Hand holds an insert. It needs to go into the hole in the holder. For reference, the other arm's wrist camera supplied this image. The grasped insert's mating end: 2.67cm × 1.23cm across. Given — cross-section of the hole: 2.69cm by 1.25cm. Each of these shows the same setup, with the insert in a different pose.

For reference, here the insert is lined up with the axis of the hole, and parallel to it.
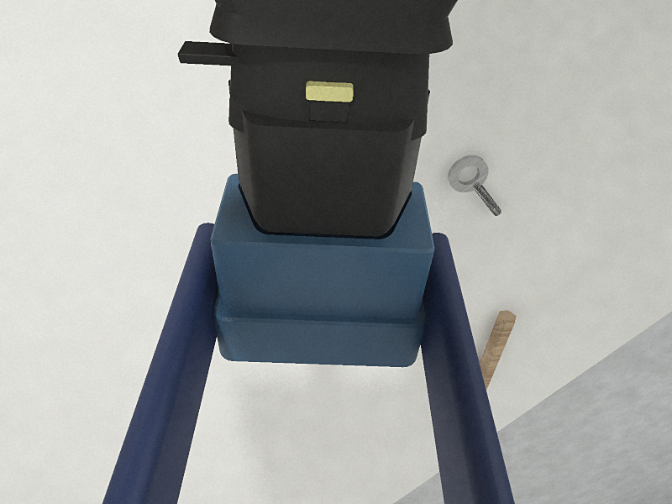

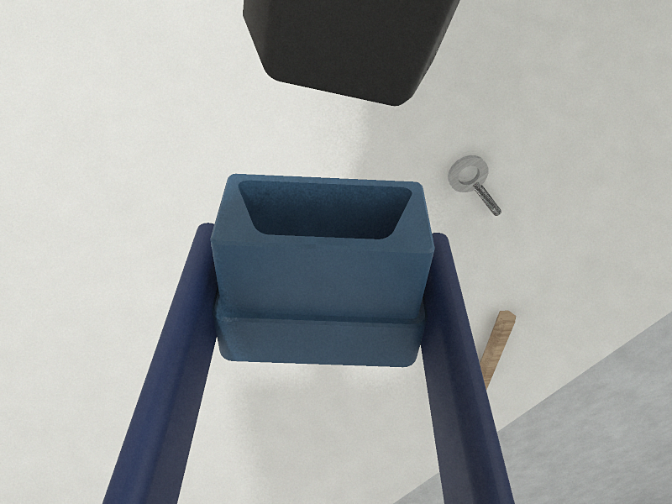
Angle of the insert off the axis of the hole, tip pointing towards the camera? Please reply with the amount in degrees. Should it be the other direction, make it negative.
-12
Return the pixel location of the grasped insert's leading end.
(338, 65)
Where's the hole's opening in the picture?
(324, 208)
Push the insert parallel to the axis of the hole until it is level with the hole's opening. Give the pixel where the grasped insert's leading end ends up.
(332, 182)

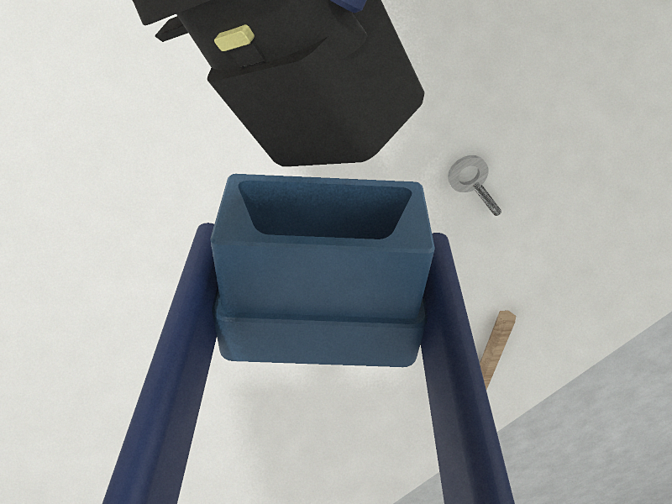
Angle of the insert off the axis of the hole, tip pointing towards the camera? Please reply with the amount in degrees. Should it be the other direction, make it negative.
-6
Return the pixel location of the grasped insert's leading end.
(336, 135)
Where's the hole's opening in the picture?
(324, 208)
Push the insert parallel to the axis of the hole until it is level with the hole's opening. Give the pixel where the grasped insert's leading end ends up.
(334, 178)

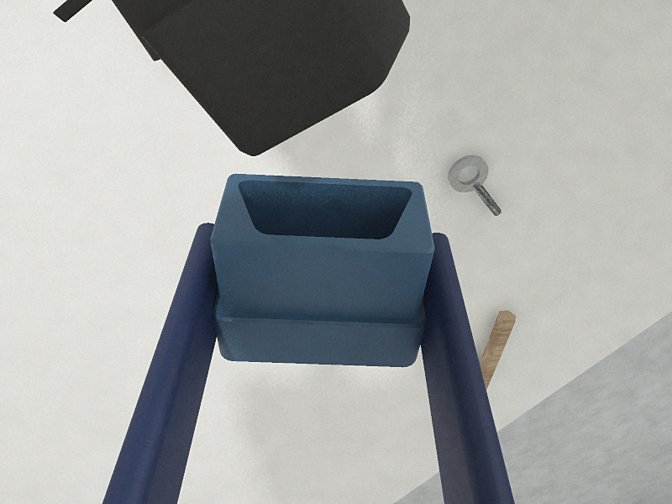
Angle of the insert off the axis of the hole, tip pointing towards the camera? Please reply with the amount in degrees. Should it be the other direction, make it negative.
1
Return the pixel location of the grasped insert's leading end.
(315, 100)
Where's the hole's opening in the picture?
(324, 208)
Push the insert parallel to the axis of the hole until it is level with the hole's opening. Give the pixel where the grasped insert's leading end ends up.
(312, 220)
